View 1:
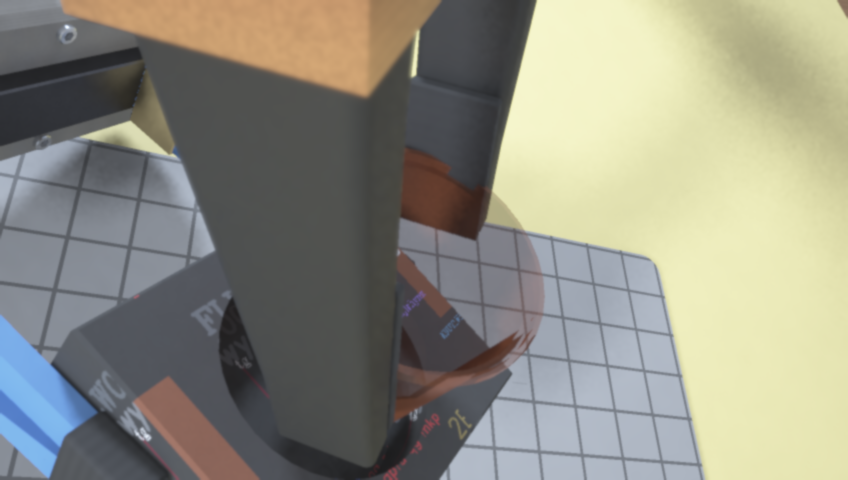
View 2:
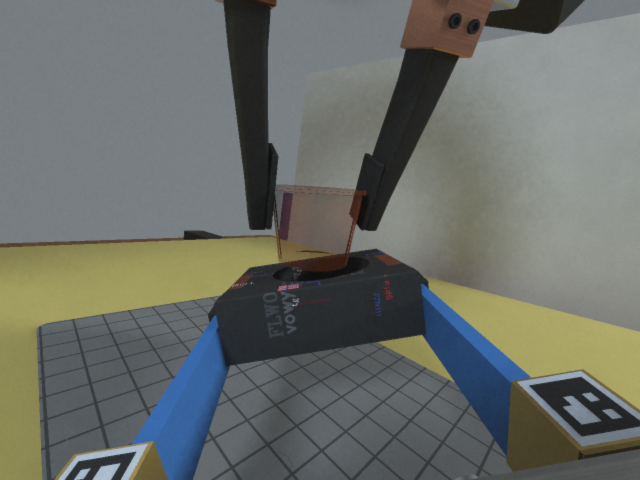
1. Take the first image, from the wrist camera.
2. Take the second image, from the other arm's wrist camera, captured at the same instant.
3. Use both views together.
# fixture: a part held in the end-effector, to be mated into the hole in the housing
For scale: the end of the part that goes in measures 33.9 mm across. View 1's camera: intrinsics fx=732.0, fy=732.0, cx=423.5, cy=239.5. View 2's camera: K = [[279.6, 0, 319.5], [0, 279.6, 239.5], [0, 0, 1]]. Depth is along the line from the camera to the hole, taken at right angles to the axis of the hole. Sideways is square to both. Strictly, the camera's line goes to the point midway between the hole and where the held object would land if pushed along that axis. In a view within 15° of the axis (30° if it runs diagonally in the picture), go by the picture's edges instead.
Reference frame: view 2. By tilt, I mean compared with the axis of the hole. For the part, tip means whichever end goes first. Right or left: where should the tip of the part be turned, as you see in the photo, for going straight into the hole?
right

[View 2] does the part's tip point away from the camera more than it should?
yes

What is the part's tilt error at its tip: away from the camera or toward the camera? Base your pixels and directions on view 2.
The tip is off by 6.2° away from the camera.

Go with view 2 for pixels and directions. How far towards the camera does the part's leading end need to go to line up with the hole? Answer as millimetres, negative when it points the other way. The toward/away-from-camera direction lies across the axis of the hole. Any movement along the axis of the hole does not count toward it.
0.7
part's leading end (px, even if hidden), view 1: (353, 348)
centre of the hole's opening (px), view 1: (331, 363)
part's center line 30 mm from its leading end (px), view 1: (410, 271)
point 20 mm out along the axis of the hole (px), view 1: (385, 313)
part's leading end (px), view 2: (312, 260)
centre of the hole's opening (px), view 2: (320, 267)
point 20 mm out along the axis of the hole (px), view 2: (315, 227)
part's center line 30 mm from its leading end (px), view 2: (316, 199)
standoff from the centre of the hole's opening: 3.9 mm
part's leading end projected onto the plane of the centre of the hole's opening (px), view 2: (313, 268)
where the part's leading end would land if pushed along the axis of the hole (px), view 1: (343, 357)
